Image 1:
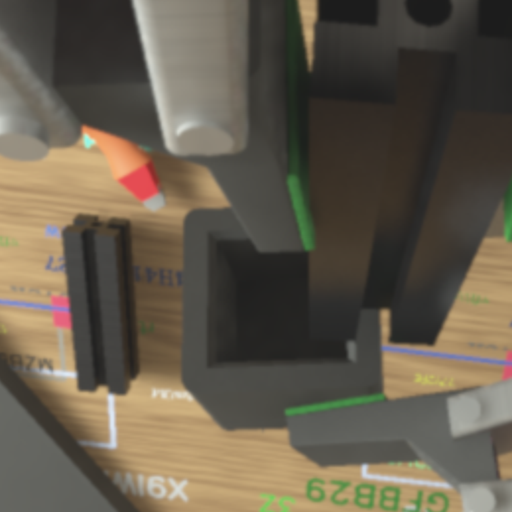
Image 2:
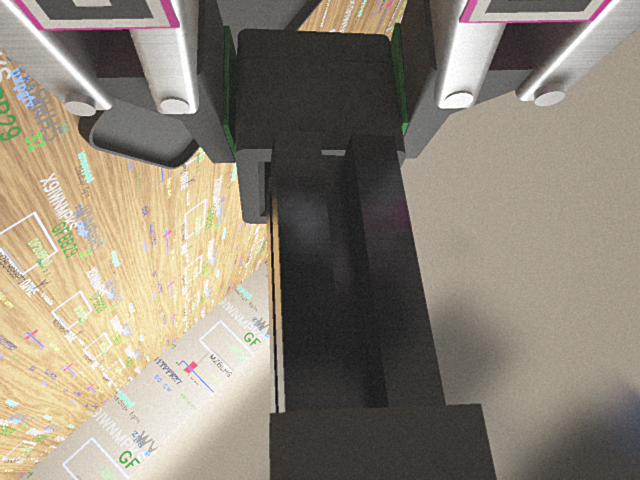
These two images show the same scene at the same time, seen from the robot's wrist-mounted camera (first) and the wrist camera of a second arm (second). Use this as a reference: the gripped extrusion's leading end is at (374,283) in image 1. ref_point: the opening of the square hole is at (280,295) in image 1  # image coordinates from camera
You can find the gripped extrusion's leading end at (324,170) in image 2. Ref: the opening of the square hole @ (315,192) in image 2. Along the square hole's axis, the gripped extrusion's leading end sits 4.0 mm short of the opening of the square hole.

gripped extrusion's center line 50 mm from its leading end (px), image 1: (405,122)
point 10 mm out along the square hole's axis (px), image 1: (272,272)
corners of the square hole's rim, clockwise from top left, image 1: (214,236), (344,232), (347,355), (214,361)
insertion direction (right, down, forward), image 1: [-0.01, 0.23, 0.97]
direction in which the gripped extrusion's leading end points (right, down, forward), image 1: [-0.11, 0.22, 0.97]
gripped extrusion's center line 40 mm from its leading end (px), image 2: (347,399)
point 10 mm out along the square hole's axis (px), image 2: (317,234)
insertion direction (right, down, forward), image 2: [-0.05, -0.92, 0.38]
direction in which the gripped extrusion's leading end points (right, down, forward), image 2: [-0.08, -0.88, 0.47]
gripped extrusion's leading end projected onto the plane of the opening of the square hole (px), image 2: (323,151)
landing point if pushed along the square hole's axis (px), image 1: (374,292)

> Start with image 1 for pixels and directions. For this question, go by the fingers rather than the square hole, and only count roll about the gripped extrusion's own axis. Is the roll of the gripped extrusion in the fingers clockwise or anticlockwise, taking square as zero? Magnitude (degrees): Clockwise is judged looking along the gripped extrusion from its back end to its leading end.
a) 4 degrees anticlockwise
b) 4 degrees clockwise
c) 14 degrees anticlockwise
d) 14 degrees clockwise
b

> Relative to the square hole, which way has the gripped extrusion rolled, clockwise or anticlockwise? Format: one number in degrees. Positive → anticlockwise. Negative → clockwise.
-4

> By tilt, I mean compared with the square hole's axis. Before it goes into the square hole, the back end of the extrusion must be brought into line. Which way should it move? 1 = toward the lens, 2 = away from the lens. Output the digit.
2

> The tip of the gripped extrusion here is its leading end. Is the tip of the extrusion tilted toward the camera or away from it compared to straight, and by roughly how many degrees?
Away from the camera, 2°

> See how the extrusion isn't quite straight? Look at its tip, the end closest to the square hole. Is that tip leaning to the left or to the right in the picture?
Left

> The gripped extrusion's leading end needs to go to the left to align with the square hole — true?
yes

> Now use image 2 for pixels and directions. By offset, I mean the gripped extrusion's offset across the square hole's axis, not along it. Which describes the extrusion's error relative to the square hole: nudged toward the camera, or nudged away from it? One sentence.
It's nudged toward the camera.

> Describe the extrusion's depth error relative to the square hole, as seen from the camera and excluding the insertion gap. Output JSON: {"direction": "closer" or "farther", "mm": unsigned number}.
{"direction": "closer", "mm": 15.5}

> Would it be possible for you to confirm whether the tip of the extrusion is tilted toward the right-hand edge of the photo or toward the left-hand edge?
It is tilted toward the left-hand edge.

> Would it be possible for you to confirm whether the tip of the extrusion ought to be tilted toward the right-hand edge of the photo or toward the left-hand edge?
It ought to be tilted toward the right-hand edge.
